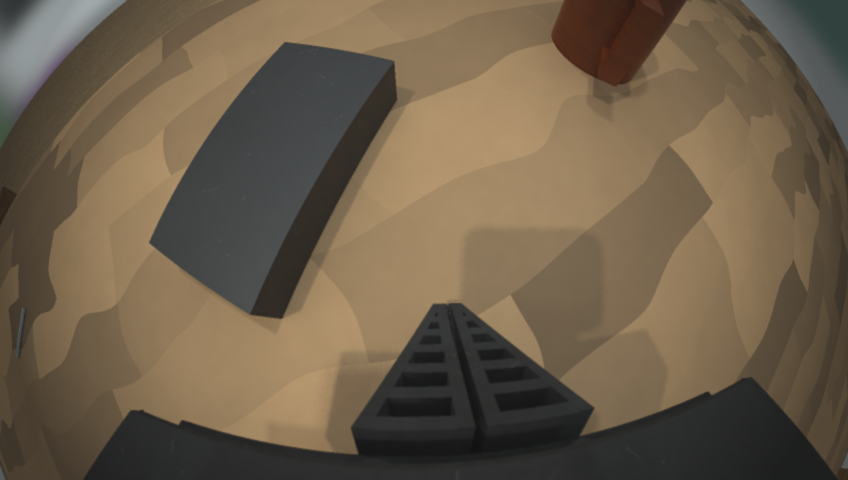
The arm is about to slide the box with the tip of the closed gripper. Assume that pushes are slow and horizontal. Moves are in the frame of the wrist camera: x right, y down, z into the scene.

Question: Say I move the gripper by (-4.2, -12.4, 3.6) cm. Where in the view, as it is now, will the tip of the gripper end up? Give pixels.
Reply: (358, 57)

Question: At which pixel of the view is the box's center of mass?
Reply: (274, 159)

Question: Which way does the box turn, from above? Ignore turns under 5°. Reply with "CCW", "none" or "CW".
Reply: CCW
